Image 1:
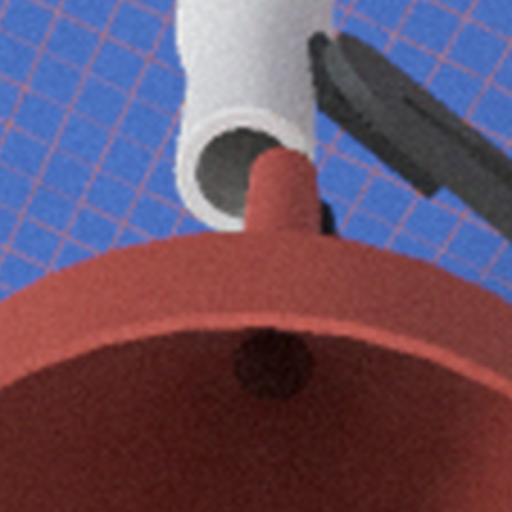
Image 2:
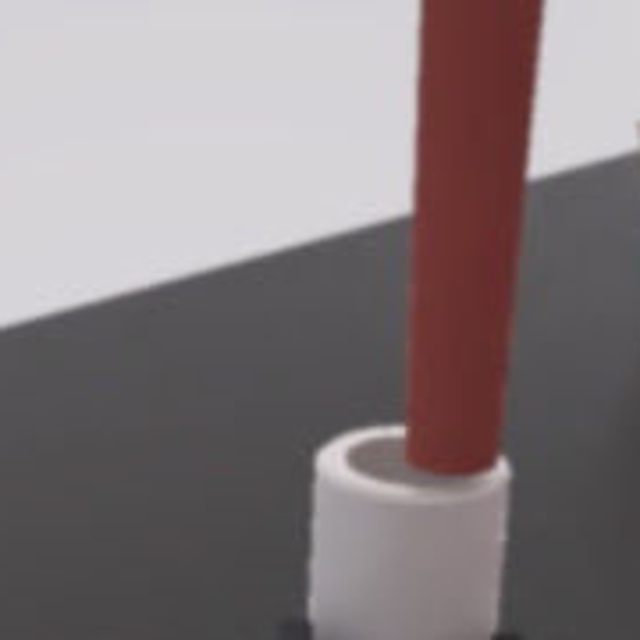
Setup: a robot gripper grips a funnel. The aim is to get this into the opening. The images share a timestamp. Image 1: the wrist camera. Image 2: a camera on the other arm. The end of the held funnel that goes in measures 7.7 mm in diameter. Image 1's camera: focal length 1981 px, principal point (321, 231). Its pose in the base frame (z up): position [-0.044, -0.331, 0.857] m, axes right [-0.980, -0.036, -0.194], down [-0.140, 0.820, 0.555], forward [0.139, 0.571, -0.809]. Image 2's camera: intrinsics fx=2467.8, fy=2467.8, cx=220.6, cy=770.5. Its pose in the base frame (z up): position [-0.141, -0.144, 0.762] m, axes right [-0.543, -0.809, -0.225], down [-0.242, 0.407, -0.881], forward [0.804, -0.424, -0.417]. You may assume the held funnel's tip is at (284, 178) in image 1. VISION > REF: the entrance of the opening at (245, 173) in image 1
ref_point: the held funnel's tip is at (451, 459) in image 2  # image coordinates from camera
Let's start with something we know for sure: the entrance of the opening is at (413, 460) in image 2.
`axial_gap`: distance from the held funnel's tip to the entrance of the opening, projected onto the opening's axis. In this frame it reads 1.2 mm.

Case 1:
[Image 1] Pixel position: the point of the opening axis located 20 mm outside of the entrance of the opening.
(238, 270)

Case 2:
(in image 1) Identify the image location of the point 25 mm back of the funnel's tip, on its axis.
(276, 303)

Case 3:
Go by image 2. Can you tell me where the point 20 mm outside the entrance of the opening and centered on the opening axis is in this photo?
(433, 159)

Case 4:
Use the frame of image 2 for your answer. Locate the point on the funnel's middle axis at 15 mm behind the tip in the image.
(466, 232)

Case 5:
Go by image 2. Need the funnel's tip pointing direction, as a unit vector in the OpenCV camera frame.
[-0.02, 0.88, 0.48]

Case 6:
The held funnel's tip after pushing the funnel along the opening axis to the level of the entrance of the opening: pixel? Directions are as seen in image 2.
(450, 477)

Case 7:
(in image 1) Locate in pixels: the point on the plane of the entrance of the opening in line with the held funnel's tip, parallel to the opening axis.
(284, 172)

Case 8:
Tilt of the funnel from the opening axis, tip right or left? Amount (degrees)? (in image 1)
1 degree right

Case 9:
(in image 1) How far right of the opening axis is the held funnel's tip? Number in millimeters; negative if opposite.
3.6

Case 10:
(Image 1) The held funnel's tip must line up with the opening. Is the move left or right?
left

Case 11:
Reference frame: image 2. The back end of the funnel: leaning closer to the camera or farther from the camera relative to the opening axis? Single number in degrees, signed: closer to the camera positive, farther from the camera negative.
-1
